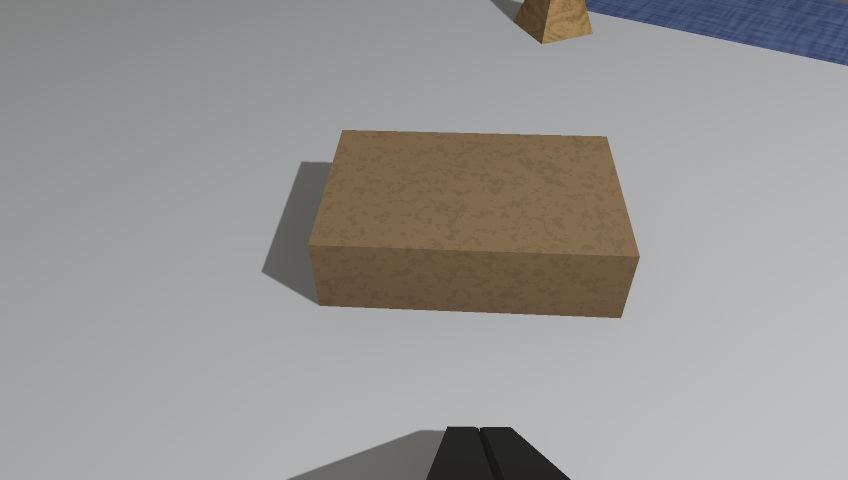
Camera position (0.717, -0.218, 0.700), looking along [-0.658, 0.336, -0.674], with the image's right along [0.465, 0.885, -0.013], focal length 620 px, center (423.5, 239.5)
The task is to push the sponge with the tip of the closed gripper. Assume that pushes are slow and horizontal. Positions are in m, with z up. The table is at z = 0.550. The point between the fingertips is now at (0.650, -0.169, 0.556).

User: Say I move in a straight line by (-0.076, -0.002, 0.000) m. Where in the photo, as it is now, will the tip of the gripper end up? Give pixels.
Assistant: (355, 260)

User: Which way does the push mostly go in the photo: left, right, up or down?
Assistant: up

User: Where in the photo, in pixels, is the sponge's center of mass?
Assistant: (470, 216)

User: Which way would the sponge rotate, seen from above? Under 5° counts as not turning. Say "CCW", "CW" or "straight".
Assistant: CW

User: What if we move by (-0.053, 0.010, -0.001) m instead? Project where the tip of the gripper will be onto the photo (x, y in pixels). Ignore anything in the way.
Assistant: (419, 294)

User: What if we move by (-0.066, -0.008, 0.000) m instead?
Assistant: (349, 285)

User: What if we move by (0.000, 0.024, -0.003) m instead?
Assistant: (553, 408)
